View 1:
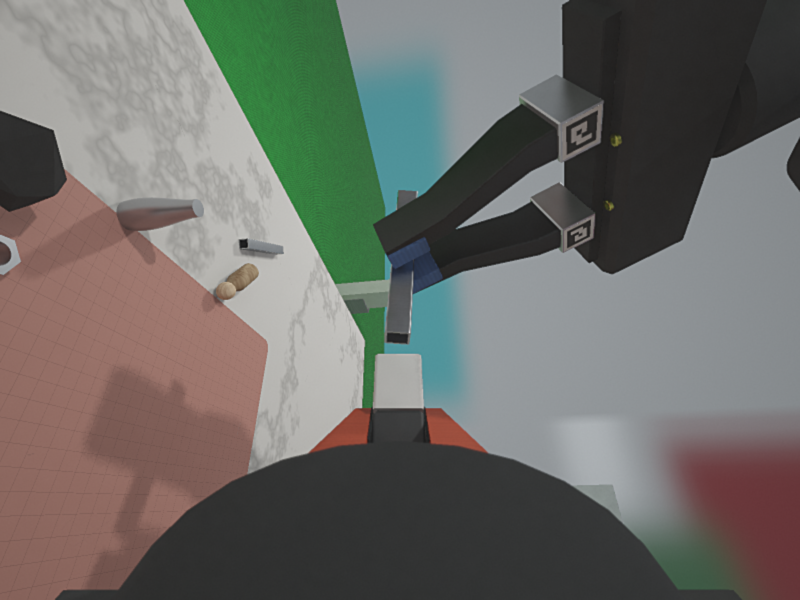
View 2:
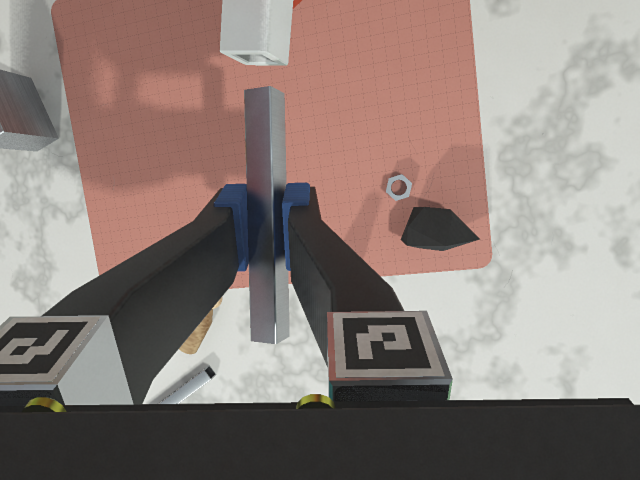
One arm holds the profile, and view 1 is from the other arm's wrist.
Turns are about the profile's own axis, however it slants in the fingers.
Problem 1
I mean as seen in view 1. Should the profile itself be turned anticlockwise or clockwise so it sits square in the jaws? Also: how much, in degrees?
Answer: Anticlockwise, 23 degrees
